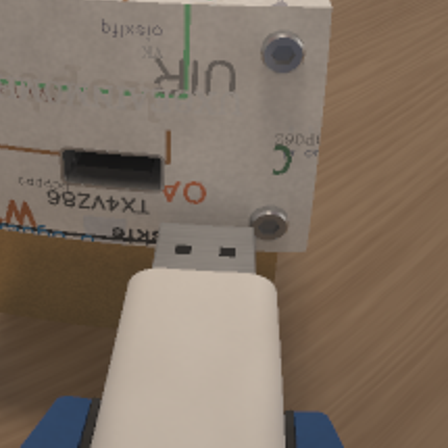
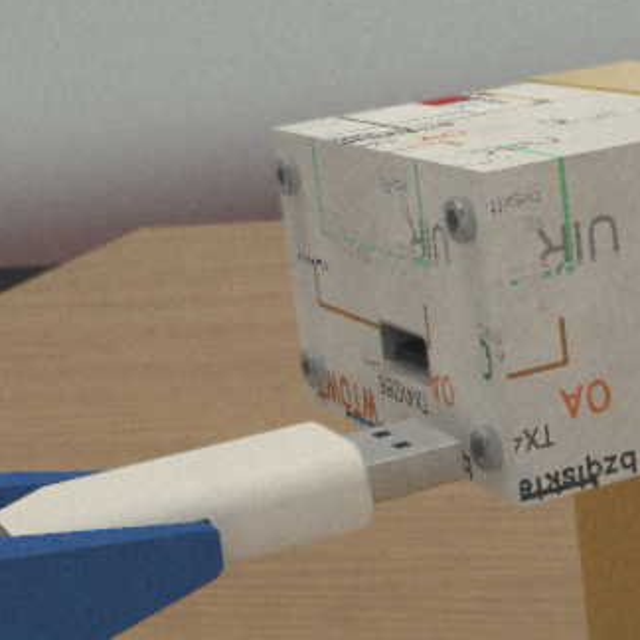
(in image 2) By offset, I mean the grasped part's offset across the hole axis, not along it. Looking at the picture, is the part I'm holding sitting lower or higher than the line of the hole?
lower
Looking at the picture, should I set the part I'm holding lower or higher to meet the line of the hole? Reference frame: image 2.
higher
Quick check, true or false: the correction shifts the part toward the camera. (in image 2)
False
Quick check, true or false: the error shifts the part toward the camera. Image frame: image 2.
True
